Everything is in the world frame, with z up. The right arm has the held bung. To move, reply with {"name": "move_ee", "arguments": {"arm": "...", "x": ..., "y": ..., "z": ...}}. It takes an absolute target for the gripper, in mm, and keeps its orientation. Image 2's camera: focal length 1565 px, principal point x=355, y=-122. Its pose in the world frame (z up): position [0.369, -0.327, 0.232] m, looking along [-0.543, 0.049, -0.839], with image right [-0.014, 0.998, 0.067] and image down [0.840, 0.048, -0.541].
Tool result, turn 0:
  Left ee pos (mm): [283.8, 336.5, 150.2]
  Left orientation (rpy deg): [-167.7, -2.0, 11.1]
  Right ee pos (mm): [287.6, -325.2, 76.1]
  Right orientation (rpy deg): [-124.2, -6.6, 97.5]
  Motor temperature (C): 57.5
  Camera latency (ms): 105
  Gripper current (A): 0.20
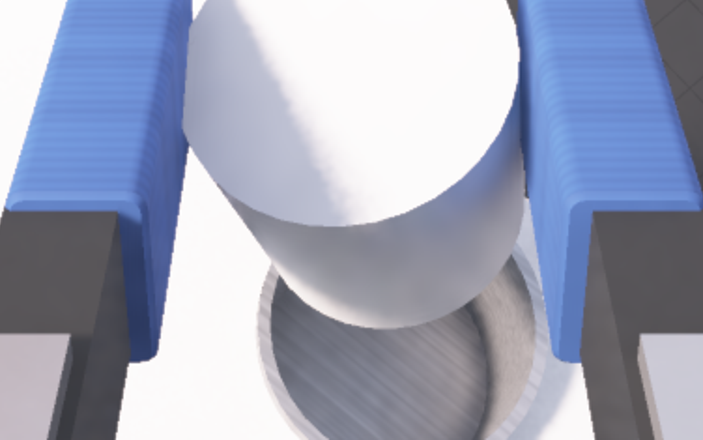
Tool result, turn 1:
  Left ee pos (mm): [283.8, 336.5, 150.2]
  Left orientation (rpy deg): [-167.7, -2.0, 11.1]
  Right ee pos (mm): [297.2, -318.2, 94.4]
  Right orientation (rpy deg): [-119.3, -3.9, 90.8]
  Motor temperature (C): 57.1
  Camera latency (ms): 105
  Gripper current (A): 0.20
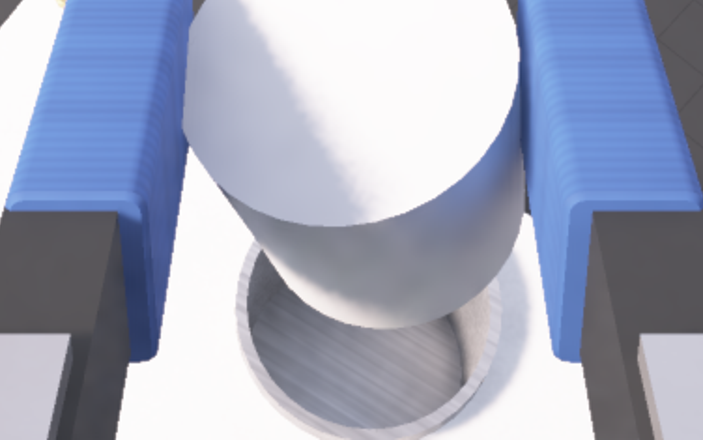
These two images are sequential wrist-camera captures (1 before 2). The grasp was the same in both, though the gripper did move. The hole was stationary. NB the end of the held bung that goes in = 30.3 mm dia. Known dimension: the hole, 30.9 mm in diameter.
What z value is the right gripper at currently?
94.4
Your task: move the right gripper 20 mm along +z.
{"name": "move_ee", "arguments": {"arm": "right", "x": 297.2, "y": -318.2, "z": 114.4}}
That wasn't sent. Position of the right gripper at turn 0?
[287.6, -325.2, 76.1]
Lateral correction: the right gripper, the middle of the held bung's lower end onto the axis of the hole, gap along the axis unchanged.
{"name": "move_ee", "arguments": {"arm": "right", "x": 297.2, "y": -318.0, "z": 94.4}}
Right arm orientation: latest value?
[-119.3, -3.9, 90.8]
